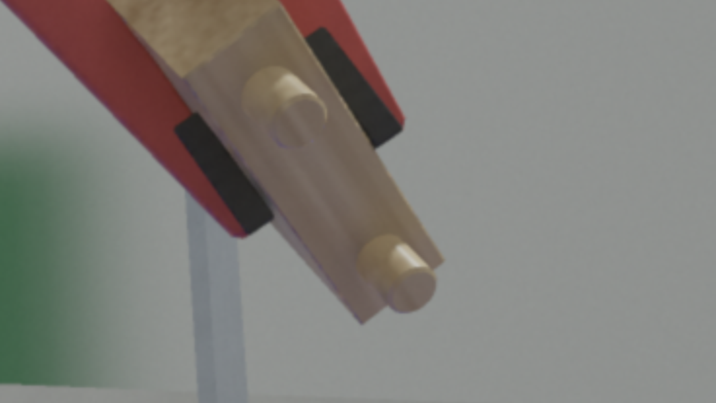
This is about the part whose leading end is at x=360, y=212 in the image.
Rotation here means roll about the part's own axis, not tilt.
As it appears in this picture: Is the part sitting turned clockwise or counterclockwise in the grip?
Counterclockwise

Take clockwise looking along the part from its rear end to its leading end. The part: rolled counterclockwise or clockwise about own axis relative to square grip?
Clockwise

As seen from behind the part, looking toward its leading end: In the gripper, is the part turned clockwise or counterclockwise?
Clockwise
